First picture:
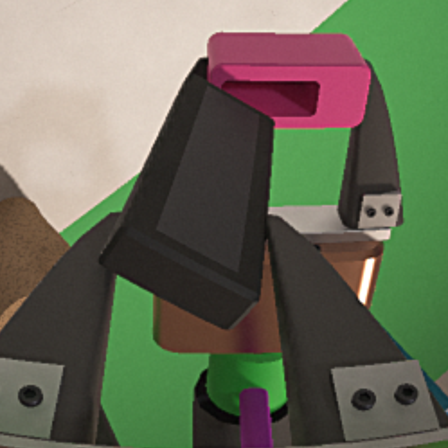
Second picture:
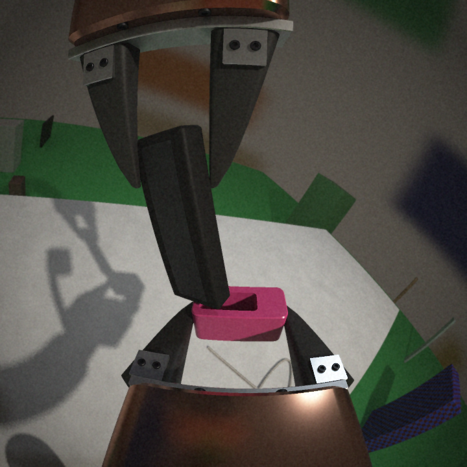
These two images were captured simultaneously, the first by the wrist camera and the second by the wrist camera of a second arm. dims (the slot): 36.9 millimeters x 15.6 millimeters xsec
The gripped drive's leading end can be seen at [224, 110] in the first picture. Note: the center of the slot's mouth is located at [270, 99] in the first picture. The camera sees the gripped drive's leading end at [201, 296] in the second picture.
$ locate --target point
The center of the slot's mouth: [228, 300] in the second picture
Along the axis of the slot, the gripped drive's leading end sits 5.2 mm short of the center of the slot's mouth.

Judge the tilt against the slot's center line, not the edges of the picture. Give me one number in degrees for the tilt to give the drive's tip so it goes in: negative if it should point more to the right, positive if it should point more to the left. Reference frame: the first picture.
+8°

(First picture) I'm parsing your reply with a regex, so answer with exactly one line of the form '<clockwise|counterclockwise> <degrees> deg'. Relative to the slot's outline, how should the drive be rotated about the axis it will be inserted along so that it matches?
counterclockwise 27 deg

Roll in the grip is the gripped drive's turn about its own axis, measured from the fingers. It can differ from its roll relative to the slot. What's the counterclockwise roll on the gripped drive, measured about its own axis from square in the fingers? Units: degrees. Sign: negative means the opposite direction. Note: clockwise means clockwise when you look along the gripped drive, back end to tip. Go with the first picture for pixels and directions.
-27

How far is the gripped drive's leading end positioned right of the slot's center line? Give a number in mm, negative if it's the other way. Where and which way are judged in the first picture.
-17.1

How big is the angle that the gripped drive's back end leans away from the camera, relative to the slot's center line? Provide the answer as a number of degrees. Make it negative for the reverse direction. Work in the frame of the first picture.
-8

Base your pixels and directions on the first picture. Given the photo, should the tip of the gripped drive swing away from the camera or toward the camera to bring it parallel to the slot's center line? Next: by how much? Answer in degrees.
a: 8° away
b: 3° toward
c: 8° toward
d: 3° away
c
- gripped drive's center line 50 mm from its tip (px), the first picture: [206, 181]
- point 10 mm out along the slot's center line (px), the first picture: [273, 113]
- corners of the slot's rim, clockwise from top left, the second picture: [201, 290], [256, 293], [257, 310], [198, 308]
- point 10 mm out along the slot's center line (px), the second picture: [228, 290]
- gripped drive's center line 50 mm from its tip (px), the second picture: [182, 221]
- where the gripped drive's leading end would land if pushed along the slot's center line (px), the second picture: [201, 301]
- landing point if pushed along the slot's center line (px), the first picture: [224, 103]

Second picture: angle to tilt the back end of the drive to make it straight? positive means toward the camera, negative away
+8°

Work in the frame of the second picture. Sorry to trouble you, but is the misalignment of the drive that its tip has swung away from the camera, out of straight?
No
